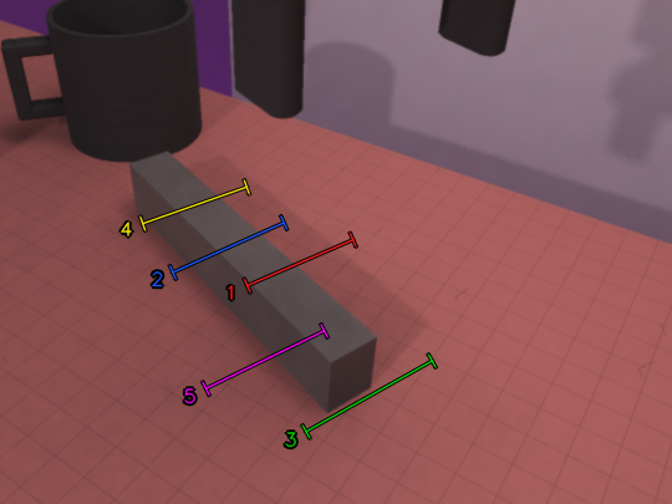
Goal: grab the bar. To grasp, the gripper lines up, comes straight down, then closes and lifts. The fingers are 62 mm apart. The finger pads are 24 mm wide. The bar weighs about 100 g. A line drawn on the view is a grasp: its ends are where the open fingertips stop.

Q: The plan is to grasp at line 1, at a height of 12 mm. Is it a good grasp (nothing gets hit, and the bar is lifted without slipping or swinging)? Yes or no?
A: No
